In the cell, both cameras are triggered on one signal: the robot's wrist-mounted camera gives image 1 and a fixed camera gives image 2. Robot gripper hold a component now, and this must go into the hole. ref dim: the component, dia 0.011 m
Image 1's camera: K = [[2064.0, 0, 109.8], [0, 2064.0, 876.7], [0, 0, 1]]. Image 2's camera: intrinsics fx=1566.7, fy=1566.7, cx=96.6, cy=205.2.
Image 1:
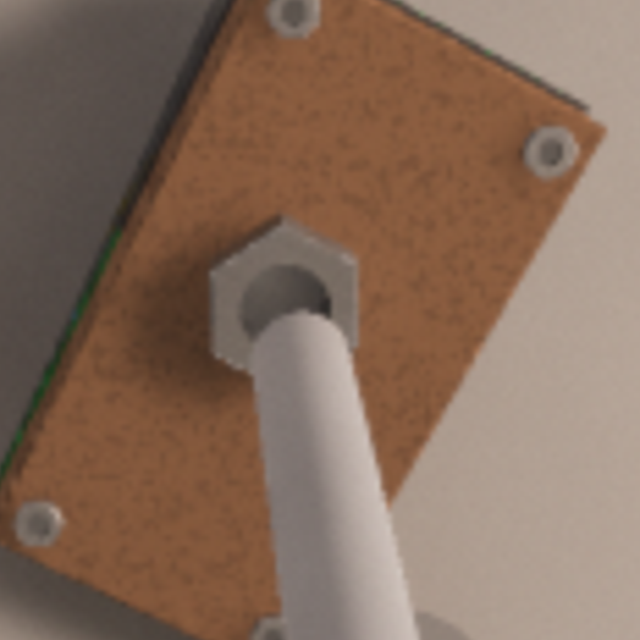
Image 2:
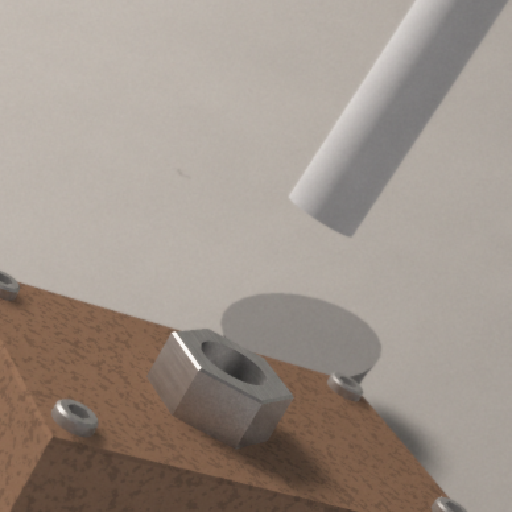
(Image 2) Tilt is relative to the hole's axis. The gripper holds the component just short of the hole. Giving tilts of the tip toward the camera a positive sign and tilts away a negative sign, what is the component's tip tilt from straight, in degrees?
+5°
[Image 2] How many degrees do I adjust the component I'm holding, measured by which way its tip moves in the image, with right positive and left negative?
3°
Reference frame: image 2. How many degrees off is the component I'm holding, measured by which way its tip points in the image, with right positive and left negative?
-3°
